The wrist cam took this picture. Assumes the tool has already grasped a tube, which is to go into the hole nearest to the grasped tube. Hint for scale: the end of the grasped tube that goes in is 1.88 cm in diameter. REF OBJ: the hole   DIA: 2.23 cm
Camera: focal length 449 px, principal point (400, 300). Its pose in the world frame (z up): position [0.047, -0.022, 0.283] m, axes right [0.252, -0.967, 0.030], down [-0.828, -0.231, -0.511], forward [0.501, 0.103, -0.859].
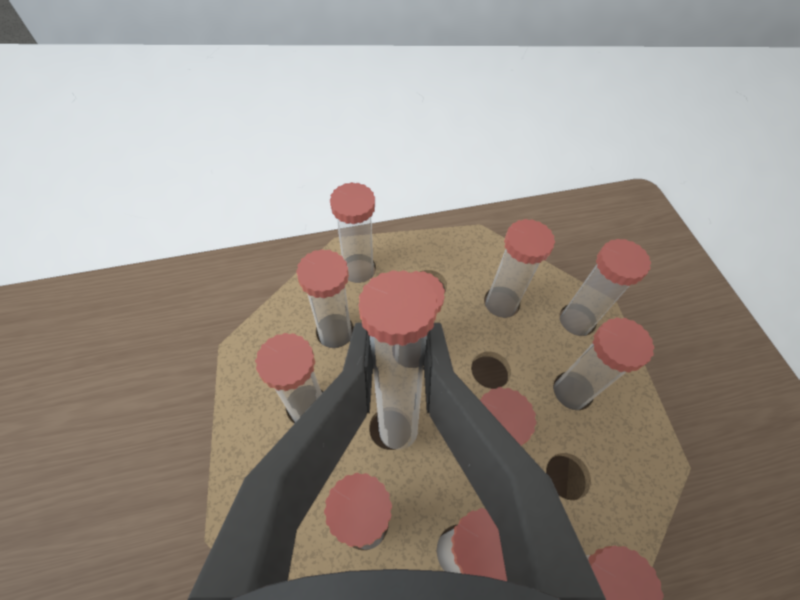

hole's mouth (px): (390, 427)
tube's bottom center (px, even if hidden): (398, 431)
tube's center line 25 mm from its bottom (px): (398, 412)
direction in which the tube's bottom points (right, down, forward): [0.00, 0.58, 0.81]
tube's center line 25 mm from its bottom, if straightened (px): (400, 416)
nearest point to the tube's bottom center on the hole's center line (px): (390, 424)
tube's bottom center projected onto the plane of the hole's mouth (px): (398, 435)
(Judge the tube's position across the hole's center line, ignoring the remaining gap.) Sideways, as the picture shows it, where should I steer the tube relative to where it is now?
Further left
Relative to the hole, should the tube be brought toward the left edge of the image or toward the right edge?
It should be brought toward the left edge.
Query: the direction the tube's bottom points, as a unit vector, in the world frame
[-0.08, -0.05, -1.00]
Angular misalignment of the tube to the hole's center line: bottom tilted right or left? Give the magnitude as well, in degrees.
2° right
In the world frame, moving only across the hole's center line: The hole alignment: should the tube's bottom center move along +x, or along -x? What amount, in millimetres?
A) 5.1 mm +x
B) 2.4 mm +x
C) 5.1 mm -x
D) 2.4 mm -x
B
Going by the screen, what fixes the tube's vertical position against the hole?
Bring it higher
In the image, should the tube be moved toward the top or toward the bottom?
Top
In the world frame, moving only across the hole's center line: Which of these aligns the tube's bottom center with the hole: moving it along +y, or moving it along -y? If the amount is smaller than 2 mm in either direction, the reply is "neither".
+y
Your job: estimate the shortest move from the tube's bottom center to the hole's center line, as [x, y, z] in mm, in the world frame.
[2.4, 4.8, 0.0]
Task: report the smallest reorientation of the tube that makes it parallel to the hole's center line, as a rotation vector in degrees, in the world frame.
[3, -4, 0]
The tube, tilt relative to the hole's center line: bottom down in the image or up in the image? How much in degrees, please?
5° down
